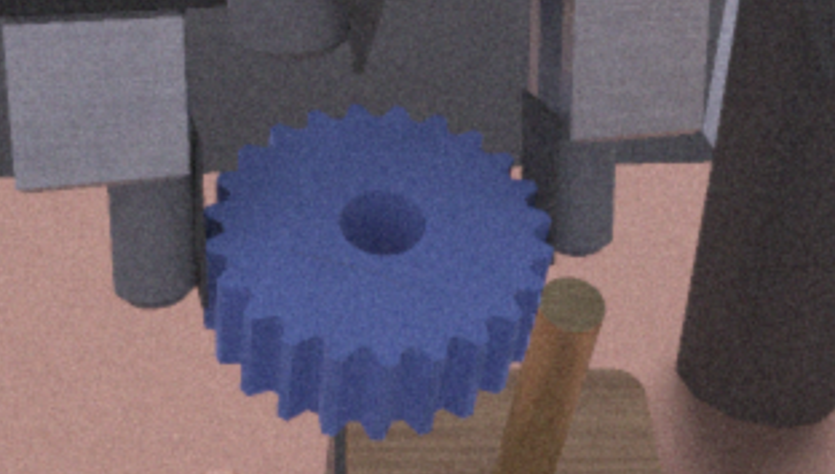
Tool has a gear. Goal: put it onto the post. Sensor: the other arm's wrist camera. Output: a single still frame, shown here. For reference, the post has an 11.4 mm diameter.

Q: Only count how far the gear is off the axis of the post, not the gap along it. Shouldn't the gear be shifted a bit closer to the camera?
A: No
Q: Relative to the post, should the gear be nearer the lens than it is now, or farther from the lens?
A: Farther
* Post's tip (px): (572, 303)
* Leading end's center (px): (372, 297)
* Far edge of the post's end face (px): (575, 277)
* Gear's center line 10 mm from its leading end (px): (378, 253)
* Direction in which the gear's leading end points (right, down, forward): [-0.18, 0.76, 0.62]
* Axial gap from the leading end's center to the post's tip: 9 mm
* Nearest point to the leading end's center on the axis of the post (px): (581, 269)
